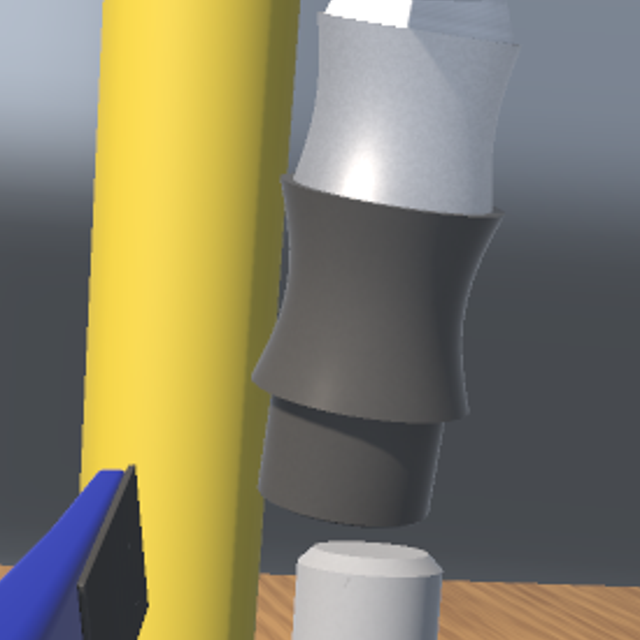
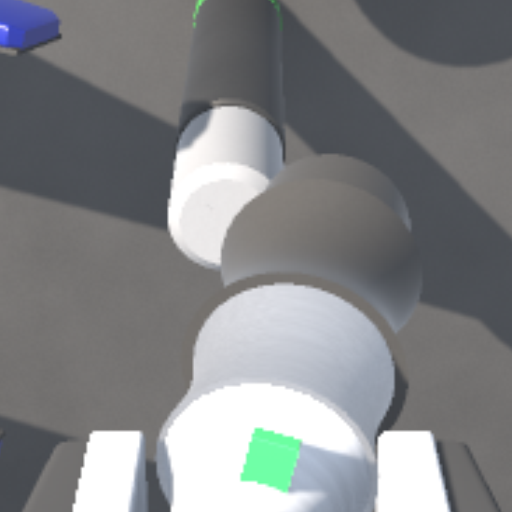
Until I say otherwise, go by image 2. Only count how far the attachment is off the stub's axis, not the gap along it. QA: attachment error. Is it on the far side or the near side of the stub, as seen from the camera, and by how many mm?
Near side, 1.4 mm

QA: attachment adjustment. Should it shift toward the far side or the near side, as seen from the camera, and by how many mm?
Far side, 1.4 mm

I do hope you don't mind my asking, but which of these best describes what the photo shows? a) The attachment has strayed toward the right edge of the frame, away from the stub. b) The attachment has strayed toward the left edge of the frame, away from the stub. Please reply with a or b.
a

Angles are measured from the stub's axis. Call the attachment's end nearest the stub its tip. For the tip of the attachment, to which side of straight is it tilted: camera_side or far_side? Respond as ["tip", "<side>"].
["tip", "camera_side"]

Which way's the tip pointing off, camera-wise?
Toward the camera.

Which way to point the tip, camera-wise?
Away from the camera.

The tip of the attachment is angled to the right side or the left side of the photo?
It is angled to the right side.
